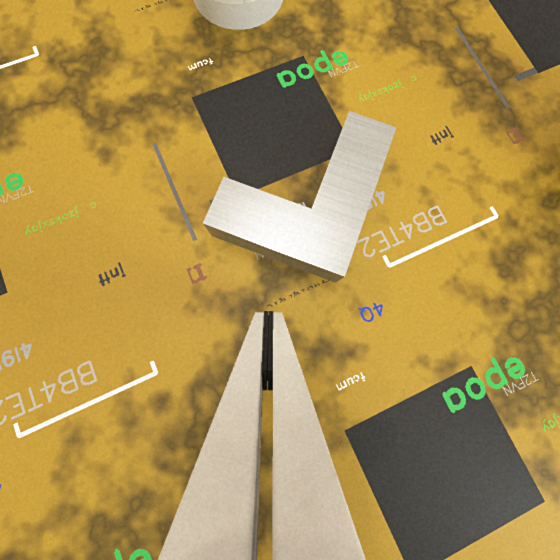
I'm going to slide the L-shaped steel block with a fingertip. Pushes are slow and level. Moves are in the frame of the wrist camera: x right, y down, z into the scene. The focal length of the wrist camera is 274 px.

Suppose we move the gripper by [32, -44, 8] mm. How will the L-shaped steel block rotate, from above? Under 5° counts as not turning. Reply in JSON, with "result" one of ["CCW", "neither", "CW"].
{"result": "CCW"}
